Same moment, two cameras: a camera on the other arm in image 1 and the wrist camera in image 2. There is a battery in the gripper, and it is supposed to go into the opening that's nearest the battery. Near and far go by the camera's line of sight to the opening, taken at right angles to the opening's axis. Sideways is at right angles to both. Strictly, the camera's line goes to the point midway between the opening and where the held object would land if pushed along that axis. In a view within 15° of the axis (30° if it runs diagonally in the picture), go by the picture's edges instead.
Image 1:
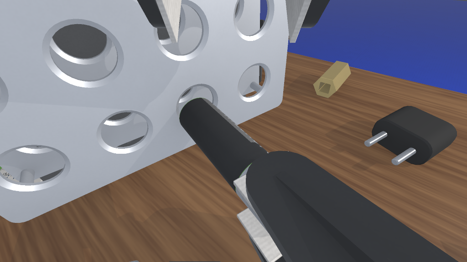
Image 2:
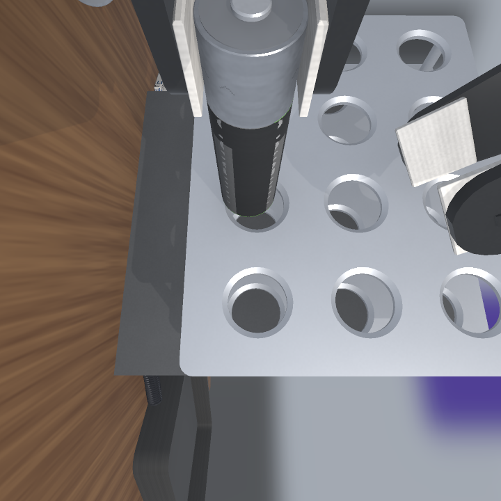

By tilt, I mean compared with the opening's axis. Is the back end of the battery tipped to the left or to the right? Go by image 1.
right

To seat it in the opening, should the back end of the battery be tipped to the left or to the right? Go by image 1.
left

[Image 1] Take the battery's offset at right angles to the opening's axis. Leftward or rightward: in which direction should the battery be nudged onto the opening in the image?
Rightward

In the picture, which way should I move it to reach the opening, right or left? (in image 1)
right
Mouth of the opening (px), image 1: (198, 105)
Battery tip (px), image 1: (196, 114)
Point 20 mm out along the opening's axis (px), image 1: (217, 126)
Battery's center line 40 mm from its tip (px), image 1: (244, 164)
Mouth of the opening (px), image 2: (256, 202)
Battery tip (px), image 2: (248, 192)
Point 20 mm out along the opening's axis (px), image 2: (258, 172)
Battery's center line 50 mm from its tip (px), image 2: (250, 81)
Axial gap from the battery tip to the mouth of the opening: 2.4 mm
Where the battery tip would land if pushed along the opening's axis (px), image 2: (248, 195)
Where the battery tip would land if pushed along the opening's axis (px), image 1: (194, 112)

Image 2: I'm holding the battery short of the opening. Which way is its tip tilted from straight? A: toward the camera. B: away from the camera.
B

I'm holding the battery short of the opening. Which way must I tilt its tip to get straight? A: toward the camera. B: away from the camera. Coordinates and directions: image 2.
A
